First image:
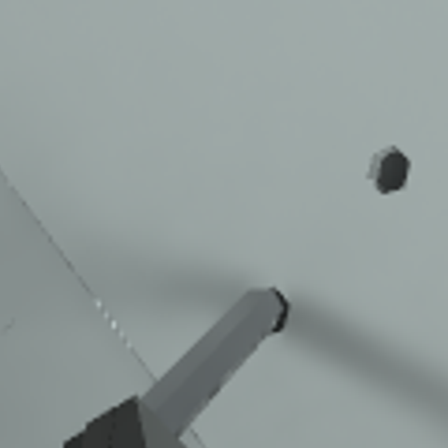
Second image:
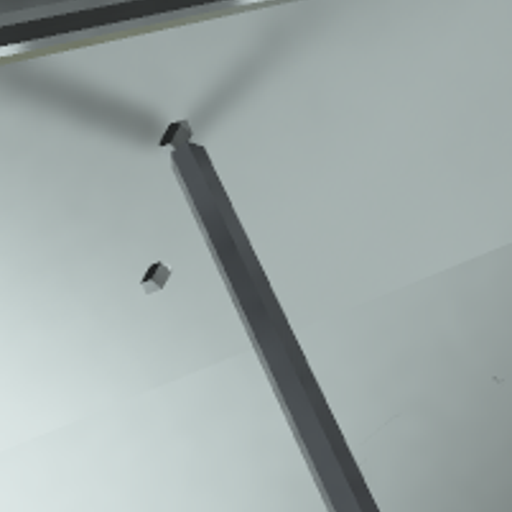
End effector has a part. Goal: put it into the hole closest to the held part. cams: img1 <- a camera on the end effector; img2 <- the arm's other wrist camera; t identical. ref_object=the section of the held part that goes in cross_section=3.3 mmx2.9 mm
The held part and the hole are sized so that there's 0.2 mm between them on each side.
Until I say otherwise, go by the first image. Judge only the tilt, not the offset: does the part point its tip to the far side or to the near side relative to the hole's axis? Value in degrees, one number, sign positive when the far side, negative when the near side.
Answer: +22
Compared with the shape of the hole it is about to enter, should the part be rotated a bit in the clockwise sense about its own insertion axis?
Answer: No
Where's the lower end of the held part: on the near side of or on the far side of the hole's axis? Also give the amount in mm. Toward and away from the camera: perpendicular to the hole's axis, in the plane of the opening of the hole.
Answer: 1 mm to the near side
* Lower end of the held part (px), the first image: [262, 308]
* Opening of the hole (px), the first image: [268, 311]
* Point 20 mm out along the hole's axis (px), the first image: [121, 280]
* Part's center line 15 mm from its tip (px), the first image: [220, 353]
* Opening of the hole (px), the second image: [175, 138]
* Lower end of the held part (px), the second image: [187, 156]
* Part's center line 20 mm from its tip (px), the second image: [258, 307]
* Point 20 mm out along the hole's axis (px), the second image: [341, 267]
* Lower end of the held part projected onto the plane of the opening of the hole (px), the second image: [171, 144]
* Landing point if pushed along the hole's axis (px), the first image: [275, 310]
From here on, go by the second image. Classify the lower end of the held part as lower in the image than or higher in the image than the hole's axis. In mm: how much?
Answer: 1 mm lower
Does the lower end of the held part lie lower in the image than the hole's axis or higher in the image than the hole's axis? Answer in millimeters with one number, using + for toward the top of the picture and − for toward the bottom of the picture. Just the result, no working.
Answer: -1
